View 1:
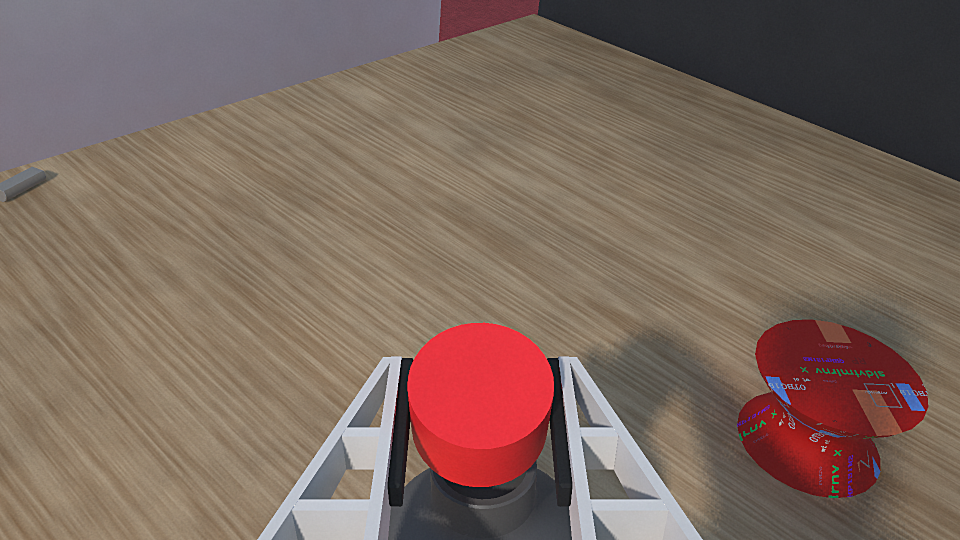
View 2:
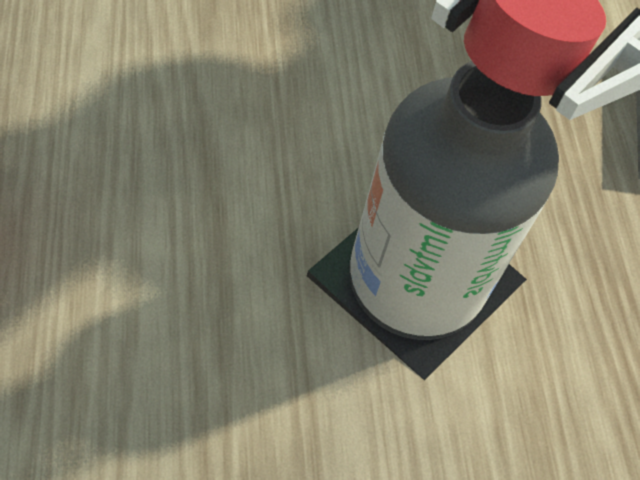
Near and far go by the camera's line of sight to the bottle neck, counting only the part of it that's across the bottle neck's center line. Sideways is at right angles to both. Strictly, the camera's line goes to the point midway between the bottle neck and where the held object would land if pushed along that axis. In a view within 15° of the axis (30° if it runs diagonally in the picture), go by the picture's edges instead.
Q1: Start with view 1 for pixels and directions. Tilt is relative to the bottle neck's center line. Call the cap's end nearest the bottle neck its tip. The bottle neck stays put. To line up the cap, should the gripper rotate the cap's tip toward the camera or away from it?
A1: Rotate the tip 15° toward the camera.

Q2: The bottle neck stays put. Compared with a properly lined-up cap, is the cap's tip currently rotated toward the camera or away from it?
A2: The tip is rotated 15° away from the camera.

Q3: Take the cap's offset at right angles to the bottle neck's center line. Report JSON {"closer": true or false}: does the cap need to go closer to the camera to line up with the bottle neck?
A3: {"closer": false}

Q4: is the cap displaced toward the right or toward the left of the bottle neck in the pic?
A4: toward the left

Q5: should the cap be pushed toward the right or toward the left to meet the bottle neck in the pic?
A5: toward the right

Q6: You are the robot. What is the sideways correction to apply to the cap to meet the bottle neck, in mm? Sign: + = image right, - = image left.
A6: +1 mm
